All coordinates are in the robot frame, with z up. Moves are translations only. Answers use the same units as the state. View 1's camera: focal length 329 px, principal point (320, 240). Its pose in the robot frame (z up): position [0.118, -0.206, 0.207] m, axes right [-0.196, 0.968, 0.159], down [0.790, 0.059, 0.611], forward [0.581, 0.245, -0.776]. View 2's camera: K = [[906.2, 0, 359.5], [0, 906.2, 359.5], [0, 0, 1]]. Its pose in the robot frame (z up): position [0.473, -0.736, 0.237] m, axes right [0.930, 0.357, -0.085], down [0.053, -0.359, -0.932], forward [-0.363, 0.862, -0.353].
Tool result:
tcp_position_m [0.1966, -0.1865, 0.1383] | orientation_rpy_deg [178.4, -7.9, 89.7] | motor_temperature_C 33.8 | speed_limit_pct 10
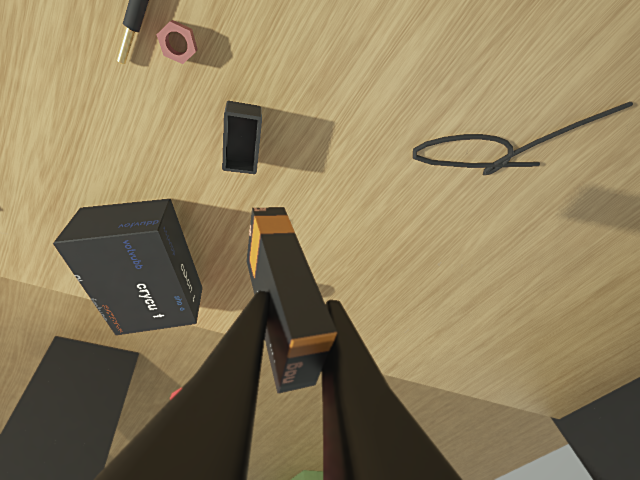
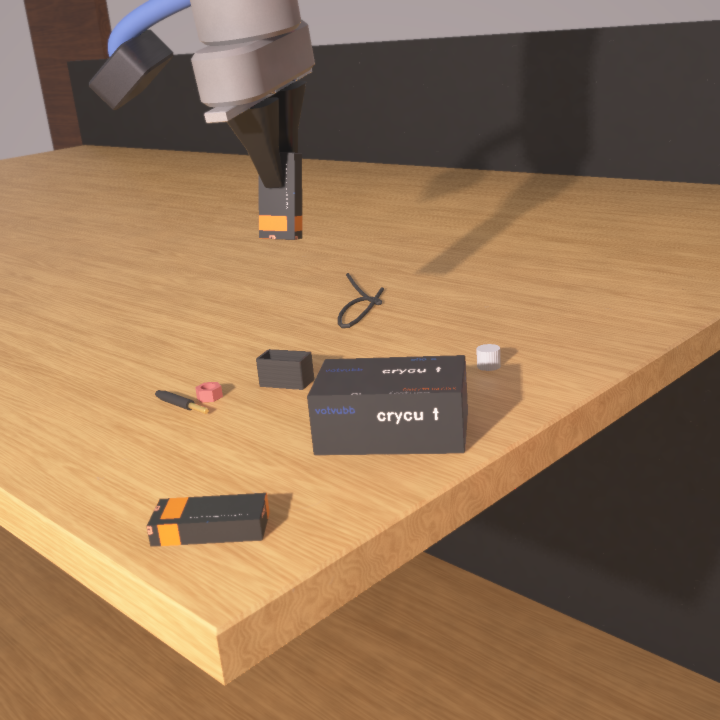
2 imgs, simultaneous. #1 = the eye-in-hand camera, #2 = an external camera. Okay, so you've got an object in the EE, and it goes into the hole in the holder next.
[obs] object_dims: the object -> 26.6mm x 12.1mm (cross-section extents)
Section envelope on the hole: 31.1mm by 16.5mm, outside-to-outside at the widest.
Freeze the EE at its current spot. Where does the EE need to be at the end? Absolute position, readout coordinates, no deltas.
[0.1966, -0.1865, 0.1383]

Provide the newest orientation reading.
[178.4, -7.9, 89.7]
